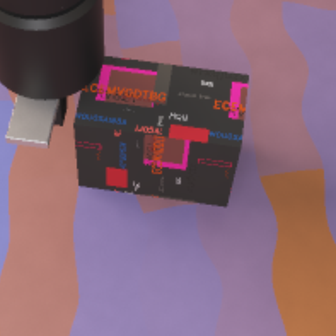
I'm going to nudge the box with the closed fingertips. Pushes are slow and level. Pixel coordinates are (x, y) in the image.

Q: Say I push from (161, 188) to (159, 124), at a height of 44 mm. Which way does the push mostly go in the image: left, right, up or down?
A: up

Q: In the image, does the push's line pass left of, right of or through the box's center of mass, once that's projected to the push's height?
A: Through it

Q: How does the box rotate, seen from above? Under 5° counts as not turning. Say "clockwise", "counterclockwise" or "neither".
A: neither
